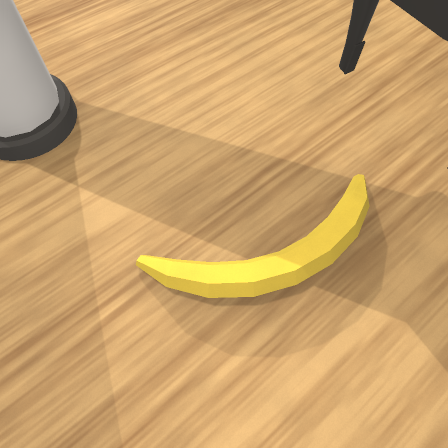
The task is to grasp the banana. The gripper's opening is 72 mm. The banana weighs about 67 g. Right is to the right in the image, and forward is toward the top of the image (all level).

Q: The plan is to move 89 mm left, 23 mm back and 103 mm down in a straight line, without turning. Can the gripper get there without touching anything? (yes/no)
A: no
